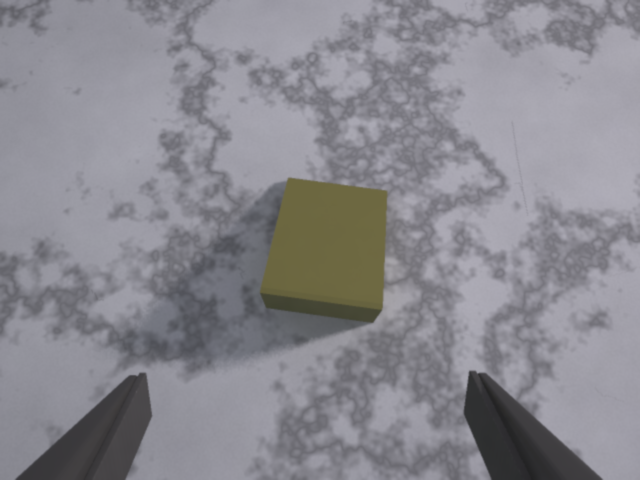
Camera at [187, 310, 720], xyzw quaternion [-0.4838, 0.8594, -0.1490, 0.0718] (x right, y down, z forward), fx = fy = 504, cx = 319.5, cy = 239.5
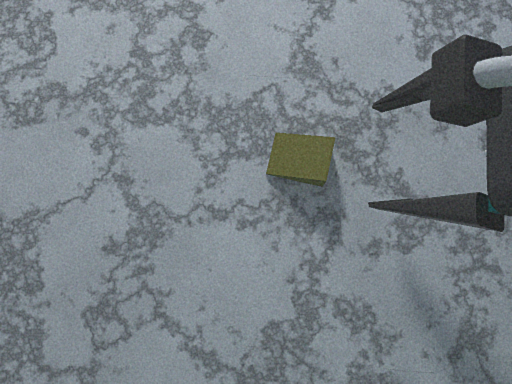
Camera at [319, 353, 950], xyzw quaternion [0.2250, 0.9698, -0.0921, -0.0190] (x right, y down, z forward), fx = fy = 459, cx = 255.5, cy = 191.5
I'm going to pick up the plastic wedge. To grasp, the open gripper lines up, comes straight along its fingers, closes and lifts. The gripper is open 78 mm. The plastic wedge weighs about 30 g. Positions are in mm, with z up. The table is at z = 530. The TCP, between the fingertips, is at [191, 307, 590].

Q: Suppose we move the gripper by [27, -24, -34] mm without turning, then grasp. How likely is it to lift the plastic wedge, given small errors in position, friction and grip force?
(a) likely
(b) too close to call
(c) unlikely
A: b

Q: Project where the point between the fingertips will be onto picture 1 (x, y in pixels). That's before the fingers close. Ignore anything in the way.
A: [329, 286]

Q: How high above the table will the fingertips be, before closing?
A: 26 mm

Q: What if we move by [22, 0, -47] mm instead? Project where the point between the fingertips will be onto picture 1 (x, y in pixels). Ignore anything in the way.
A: [276, 342]

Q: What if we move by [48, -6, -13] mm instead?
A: [242, 240]

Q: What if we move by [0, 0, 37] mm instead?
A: [308, 384]

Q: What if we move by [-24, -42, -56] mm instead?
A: [444, 395]
